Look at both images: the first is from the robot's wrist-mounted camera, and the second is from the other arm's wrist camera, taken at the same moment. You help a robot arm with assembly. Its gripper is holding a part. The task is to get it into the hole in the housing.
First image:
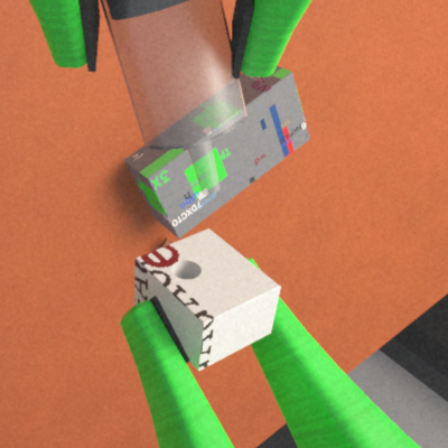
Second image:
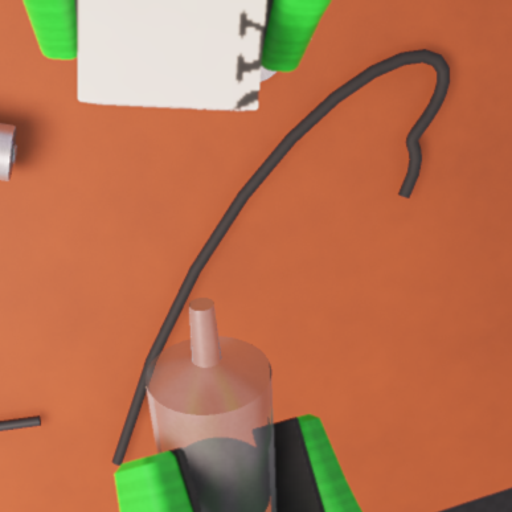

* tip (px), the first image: (211, 190)
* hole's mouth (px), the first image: (186, 269)
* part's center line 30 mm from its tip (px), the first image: (171, 40)
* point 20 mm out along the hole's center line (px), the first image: (192, 200)
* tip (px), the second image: (201, 304)
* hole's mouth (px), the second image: (193, 107)
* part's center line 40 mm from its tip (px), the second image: (219, 485)
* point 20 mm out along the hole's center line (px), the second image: (186, 239)
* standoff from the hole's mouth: 28.4 mm
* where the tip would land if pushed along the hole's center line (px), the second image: (213, 108)
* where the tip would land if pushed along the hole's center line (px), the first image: (200, 293)
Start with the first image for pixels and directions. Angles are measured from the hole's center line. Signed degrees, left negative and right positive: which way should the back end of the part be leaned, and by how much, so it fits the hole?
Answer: +19°
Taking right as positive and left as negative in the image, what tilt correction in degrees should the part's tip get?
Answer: -19°
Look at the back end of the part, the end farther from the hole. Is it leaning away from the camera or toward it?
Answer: Away
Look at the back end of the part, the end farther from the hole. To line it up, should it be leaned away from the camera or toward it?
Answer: Toward it
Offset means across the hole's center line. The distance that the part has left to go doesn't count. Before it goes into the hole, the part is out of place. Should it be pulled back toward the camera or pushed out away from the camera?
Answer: Pushed out
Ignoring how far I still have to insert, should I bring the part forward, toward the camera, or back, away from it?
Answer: I should bring it back.
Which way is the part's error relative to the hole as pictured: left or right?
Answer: Right
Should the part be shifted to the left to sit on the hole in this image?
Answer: Yes
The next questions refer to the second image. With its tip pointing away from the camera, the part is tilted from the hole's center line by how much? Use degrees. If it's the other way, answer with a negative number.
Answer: -20
